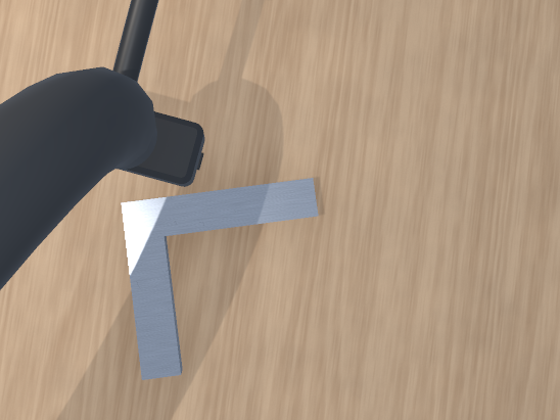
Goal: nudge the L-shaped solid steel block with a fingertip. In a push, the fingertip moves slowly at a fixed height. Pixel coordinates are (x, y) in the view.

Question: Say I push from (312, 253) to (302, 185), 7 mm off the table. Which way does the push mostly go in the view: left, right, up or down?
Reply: up

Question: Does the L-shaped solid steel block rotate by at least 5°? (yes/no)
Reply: yes
